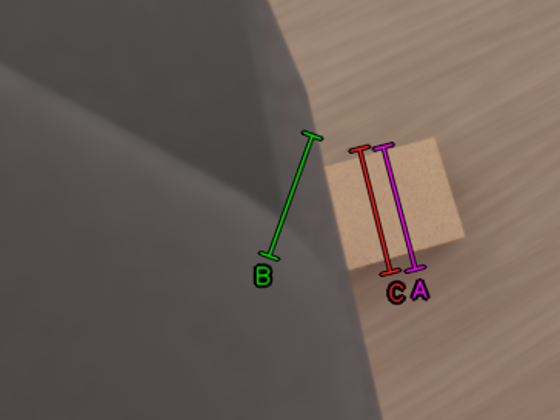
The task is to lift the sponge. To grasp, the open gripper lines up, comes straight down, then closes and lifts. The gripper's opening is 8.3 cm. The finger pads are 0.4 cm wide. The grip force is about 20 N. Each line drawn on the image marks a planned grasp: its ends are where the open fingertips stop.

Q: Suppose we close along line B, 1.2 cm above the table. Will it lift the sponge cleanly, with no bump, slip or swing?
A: No
